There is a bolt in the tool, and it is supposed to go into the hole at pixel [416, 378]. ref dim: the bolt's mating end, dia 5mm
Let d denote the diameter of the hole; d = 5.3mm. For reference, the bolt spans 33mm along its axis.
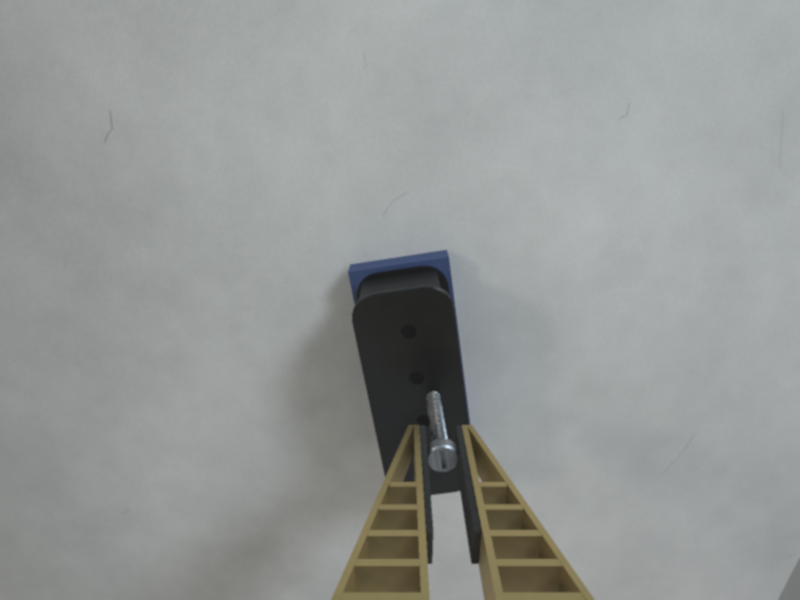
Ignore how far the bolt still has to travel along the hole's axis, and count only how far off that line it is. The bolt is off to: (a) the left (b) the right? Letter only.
b
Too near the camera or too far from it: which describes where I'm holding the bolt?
Too far from it.
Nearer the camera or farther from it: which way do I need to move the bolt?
Nearer the camera.
